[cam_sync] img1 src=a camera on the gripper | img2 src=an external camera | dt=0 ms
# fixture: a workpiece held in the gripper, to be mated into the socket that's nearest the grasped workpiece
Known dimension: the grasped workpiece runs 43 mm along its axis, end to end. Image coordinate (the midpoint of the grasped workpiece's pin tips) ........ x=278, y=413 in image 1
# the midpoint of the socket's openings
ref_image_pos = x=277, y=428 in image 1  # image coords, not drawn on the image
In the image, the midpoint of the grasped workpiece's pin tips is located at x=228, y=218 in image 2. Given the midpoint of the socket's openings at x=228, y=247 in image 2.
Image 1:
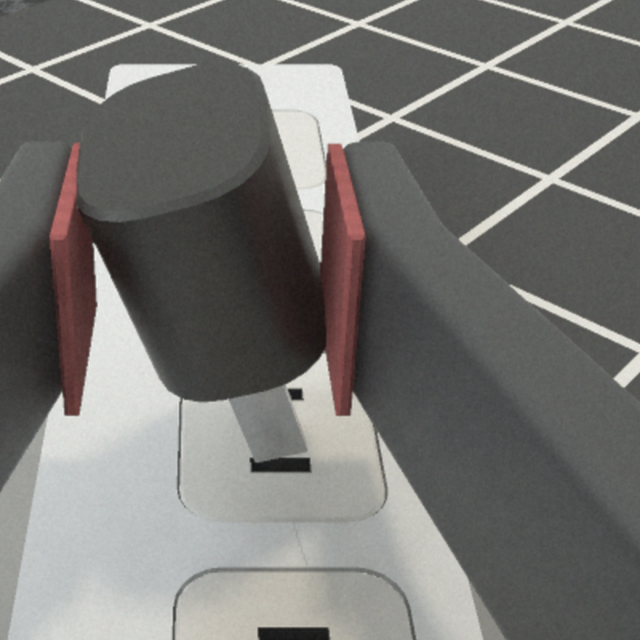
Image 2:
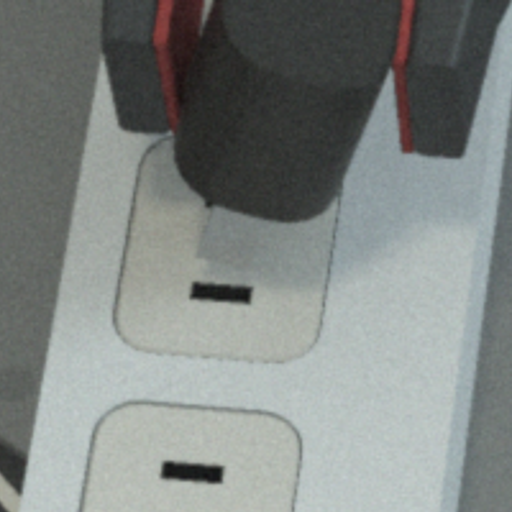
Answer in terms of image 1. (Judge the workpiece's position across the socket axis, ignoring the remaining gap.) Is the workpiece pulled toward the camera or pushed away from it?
pulled
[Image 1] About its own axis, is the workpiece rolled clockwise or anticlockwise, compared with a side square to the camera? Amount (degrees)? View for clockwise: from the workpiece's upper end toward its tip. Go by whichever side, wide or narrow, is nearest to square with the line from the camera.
clockwise, 12°
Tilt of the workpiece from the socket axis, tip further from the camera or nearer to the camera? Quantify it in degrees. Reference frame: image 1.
further, 8°
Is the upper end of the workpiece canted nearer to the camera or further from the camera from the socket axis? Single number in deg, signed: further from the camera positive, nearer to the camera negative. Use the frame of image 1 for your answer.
-8
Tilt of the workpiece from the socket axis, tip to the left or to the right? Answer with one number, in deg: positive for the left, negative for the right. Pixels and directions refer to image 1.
-16
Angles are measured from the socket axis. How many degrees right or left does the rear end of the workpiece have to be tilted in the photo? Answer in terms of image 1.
16° right.
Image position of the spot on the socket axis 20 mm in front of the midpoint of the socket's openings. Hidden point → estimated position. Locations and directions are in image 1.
x=283, y=297
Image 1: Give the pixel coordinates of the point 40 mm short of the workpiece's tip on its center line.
x=176, y=152
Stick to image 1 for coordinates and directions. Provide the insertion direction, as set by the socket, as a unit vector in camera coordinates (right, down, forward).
[0.00, 0.84, 0.54]
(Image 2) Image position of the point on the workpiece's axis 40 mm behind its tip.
x=311, y=6
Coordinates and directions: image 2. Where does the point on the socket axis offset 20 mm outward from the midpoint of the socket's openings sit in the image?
x=214, y=152
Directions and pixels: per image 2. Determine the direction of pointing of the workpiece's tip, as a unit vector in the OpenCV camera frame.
[-0.28, 0.48, 0.83]
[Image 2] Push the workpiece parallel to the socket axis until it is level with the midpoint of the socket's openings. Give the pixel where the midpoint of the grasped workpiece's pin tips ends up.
x=231, y=236
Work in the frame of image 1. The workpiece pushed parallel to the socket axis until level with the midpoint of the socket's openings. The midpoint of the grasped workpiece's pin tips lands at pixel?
x=277, y=436
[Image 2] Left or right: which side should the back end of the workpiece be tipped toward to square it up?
Left
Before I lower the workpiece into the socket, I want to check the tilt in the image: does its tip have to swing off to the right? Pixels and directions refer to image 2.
Yes
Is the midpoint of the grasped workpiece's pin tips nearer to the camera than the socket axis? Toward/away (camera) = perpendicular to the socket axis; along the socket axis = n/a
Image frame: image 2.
no
